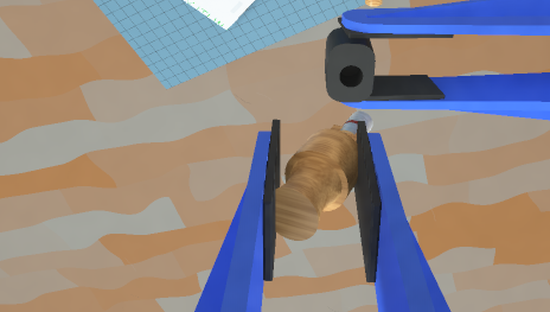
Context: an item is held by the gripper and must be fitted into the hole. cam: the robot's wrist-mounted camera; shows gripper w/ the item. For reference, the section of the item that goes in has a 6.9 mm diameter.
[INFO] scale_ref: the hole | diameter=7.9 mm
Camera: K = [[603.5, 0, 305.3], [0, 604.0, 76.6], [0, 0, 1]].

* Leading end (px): (361, 121)
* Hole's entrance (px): (351, 76)
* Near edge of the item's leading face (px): (359, 110)
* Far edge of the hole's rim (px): (353, 87)
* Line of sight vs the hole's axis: 22°
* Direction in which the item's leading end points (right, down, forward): [0.39, -0.35, 0.85]
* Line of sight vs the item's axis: 31°
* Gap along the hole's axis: 30.7 mm
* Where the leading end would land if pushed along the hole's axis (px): (353, 80)
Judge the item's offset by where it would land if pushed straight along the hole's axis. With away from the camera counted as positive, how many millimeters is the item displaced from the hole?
1.7 mm
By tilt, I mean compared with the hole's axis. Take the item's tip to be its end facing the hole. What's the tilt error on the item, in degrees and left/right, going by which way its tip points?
23° right
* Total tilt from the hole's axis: 23°
